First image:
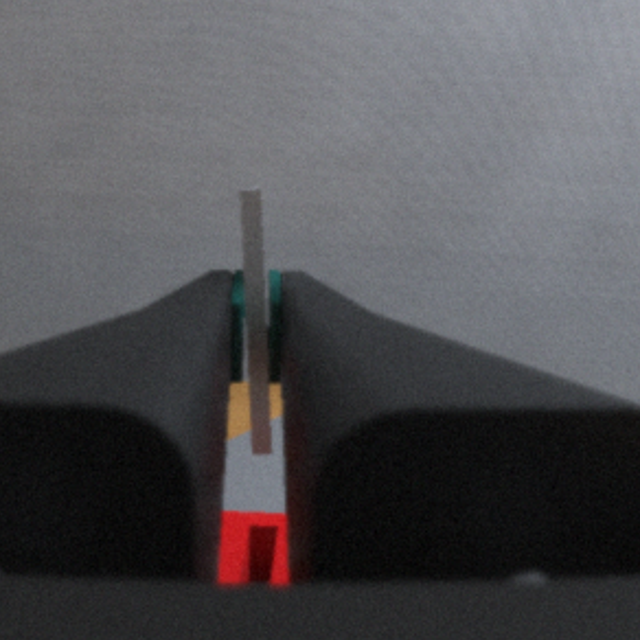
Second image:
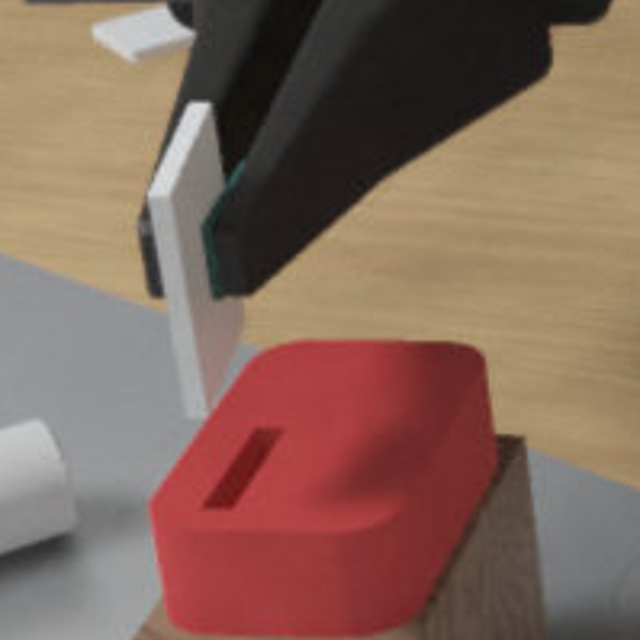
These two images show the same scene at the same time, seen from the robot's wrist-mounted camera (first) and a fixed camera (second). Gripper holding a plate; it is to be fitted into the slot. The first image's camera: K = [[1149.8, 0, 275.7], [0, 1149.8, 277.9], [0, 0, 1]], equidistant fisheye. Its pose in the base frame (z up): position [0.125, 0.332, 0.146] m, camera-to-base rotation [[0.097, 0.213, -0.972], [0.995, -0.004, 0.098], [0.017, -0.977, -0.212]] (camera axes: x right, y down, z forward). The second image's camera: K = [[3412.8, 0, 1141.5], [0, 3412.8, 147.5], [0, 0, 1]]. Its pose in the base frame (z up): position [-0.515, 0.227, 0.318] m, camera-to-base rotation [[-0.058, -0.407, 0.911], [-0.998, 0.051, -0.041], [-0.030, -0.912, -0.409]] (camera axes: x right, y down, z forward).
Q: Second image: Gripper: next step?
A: Tilt the plate's upper end 11 degrees away from the camera, pivoting on its tip. Twist it 4 degrees clockwise, as seen from its upper end. Move the plate 1.6 mm right and 3.6 mm away from the camera. Then guide it straight in.

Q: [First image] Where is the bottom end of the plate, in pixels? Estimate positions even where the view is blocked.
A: (262, 441)

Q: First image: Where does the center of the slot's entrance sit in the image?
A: (258, 557)

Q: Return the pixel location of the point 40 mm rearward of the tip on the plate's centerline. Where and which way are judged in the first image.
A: (251, 196)

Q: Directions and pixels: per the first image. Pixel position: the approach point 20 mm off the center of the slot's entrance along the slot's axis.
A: (260, 445)

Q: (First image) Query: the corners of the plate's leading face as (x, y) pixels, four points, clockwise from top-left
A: (253, 430), (271, 429), (272, 454), (251, 455)

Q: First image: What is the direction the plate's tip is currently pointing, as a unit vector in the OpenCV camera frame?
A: [0.04, 1.00, 0.03]

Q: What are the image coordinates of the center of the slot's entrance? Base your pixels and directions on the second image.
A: (244, 467)

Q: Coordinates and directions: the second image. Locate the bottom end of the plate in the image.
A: (217, 370)

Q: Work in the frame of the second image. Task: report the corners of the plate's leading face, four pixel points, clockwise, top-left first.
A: (226, 322), (246, 322), (208, 419), (186, 419)

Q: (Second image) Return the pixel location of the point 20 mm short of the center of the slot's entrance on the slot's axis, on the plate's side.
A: (225, 352)

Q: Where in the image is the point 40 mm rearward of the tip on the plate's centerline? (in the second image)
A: (180, 152)

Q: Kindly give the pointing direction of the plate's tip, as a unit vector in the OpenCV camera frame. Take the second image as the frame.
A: [-0.02, 0.82, 0.57]

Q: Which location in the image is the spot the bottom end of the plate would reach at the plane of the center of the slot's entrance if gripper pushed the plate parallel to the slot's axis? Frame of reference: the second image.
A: (234, 480)

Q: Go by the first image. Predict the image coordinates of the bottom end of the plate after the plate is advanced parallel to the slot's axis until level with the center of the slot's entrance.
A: (260, 546)

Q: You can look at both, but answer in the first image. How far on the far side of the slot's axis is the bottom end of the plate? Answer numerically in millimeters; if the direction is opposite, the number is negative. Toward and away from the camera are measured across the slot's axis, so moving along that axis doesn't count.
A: 4.0

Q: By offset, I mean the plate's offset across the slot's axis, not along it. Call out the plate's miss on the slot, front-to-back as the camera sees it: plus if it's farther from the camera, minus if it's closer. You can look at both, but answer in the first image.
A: +4.0 mm
